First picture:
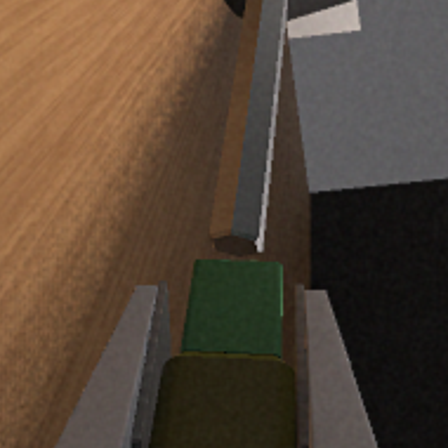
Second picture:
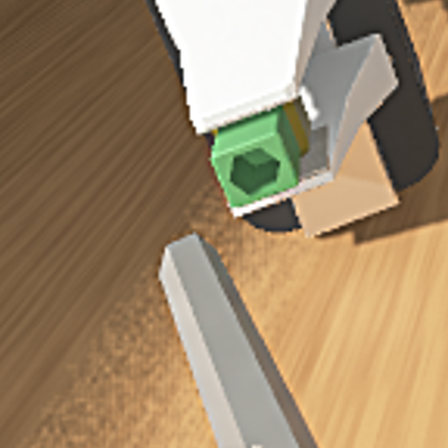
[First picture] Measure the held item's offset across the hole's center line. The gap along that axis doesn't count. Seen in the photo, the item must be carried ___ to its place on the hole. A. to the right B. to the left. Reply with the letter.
A
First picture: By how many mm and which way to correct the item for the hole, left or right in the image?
1.0 mm right
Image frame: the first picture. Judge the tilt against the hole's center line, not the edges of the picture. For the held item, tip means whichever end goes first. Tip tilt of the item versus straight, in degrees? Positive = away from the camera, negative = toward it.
+20.0°
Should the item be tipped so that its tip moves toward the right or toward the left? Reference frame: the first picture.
Its tip should move toward the right.
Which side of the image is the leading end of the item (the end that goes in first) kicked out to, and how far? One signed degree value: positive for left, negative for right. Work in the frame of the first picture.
2.3°
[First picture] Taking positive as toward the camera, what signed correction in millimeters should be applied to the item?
+9.7 mm
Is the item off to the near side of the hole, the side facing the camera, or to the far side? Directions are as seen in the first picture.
far
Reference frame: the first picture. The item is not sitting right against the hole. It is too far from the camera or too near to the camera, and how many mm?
Too far from the camera, by 9.7 mm.
